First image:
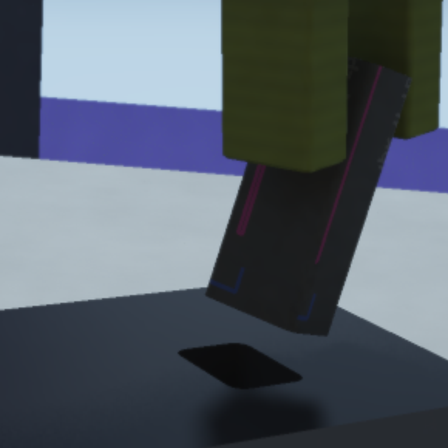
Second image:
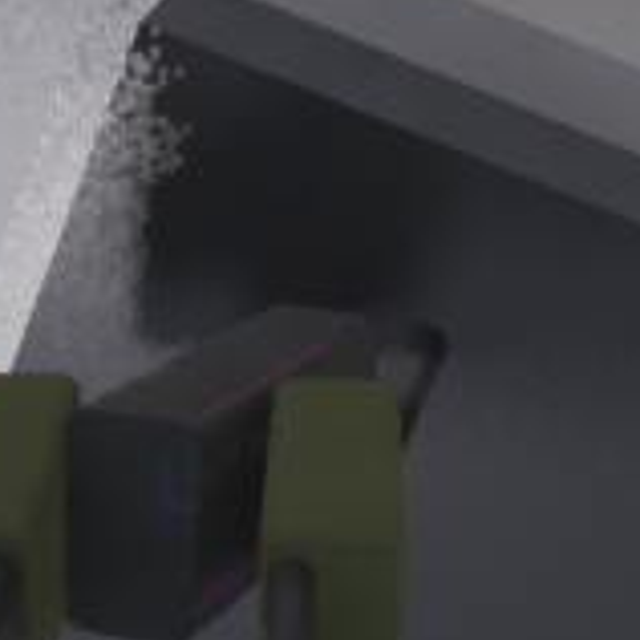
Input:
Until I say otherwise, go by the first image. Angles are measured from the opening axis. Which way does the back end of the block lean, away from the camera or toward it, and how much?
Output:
Away from the camera, 9.3 degrees.
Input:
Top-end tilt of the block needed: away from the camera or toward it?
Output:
The top end needs tilting 9.3° toward the camera.
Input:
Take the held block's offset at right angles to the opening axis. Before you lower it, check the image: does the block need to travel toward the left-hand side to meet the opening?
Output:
Yes
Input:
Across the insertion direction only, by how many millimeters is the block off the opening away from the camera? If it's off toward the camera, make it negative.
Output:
+1 mm
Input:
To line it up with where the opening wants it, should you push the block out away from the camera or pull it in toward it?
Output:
Pull in
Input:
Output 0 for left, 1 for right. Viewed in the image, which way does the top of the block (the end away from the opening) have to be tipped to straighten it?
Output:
0
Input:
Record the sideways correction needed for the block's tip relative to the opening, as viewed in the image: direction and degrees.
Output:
Right, 14.1°
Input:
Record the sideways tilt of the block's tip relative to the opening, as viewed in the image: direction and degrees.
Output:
Left, 14.1°
